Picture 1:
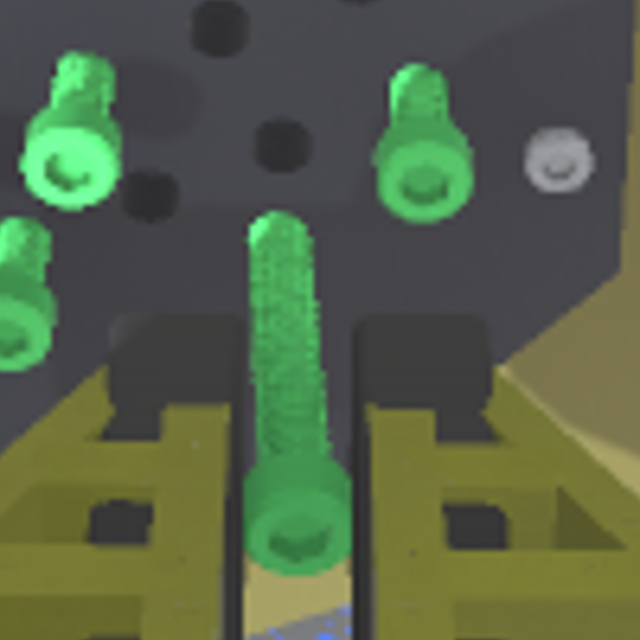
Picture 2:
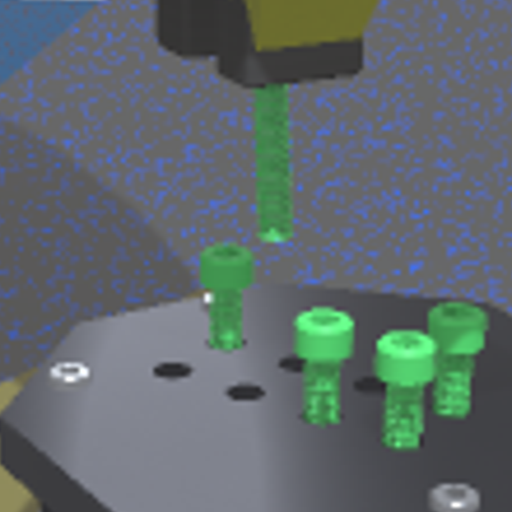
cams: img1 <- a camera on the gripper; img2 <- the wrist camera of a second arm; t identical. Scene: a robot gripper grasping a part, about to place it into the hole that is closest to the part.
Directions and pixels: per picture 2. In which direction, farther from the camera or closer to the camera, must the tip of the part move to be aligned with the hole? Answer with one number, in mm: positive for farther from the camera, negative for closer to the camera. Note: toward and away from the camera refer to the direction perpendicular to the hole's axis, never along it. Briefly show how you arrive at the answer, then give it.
Picture 2: tip at (275, 236), hole at (297, 363)
Picture 1: tip at (278, 237), hole at (281, 146)
Let g be the gap along the axis, d the offset away from picture 2's camera, and s the offset to the right in picture 2
s ≈ -2.8 mm
In picture 2 it looks 14.0 mm out along the axis: 0.92 g + 0.39 d = 14.0
In picture 1 it looks -0.1 mm across the axis (right is positive): 0.87 d - 0.5 s = -0.1
Solving: g = 15.9 mm, d = -1.7 mm
Final answer: 1.7

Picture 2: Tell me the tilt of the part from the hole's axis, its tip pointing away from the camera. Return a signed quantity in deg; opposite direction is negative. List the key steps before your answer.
If it were straight, the part would be seen about 71° from end-on
It's seen about 73° from end-on
Its back end leans 73 - 71 = 2° farther from the camera, so its tip points closer to the camera
Final answer: -2
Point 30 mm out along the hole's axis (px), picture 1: (275, 417)
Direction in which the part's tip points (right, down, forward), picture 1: [-0.05, -0.60, 0.80]
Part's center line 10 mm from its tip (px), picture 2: (272, 147)
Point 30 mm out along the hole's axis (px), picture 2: (303, 107)
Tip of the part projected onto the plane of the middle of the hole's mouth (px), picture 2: (273, 369)
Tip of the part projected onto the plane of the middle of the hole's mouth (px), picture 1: (281, 106)
